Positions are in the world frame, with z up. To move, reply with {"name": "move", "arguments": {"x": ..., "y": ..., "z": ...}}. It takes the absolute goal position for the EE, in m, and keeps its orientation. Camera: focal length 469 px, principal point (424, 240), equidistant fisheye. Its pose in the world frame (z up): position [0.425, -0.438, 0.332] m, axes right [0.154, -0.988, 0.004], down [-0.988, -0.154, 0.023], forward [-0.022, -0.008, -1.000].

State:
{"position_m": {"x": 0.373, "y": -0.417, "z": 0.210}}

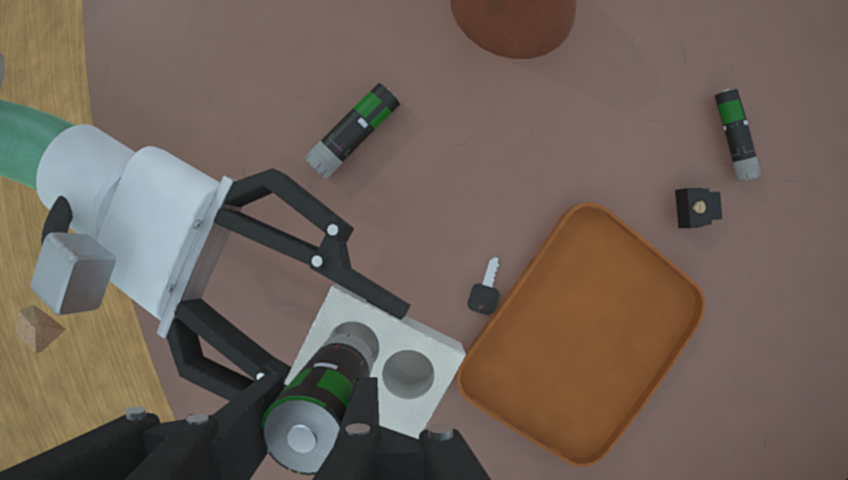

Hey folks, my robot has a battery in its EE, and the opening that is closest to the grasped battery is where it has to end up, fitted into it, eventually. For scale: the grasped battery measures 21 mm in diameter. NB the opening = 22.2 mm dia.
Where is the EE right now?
{"x": 0.373, "y": -0.417, "z": 0.210}
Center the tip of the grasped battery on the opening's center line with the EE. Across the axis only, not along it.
{"name": "move", "arguments": {"x": 0.373, "y": -0.417, "z": 0.210}}
